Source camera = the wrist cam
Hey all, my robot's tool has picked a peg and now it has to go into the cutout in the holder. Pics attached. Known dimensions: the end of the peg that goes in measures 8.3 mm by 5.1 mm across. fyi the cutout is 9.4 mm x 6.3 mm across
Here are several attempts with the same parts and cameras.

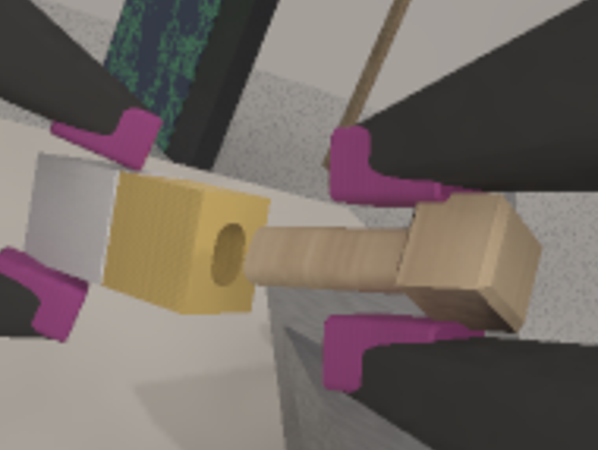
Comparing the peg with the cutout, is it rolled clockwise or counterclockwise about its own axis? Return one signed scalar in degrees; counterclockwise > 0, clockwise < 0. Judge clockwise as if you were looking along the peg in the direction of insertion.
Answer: -26
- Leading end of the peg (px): x=257, y=255
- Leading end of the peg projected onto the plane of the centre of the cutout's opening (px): x=211, y=242
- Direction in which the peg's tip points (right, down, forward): [-0.77, -0.02, 0.64]

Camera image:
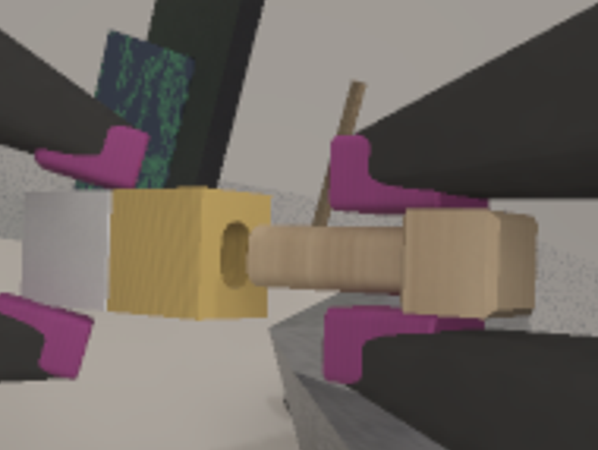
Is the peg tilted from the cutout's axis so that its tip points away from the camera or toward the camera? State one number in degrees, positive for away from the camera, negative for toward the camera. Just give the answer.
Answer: 0
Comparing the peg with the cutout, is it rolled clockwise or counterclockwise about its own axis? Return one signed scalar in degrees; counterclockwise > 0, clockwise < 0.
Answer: 0
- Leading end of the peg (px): x=257, y=255
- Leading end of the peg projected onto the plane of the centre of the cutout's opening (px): x=236, y=255
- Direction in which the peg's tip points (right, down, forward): [-0.77, -0.02, 0.64]

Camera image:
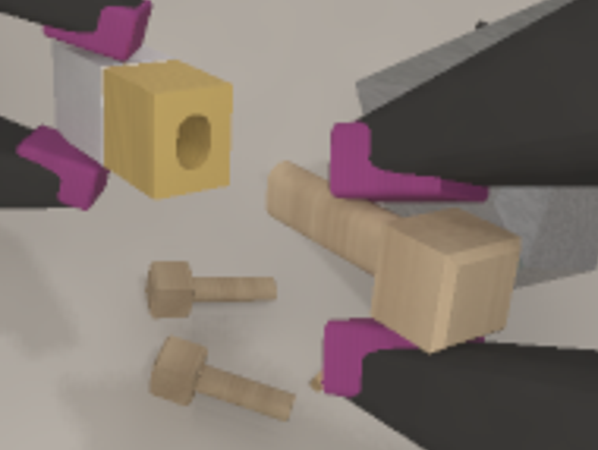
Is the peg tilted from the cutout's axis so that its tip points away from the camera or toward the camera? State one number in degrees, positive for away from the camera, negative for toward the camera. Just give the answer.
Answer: 0
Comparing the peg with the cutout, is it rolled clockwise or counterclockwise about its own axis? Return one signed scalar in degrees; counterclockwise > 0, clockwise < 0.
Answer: -2
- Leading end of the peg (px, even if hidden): x=280, y=188
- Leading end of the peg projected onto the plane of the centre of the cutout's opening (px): x=175, y=130
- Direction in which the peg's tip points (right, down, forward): [-0.57, -0.37, 0.74]
